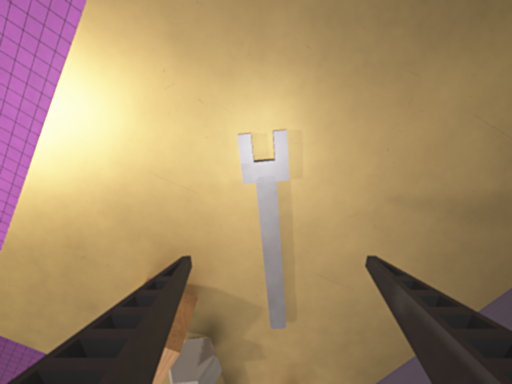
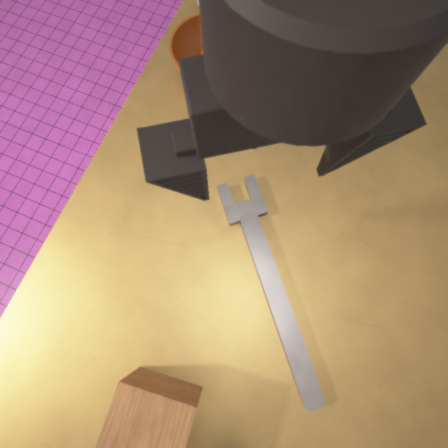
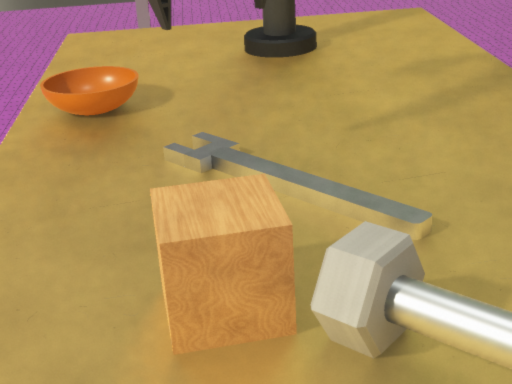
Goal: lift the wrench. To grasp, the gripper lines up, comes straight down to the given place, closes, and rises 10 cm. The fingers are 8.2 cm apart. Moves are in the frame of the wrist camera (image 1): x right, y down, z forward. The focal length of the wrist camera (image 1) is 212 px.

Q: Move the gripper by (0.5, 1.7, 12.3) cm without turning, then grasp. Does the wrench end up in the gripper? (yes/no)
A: yes
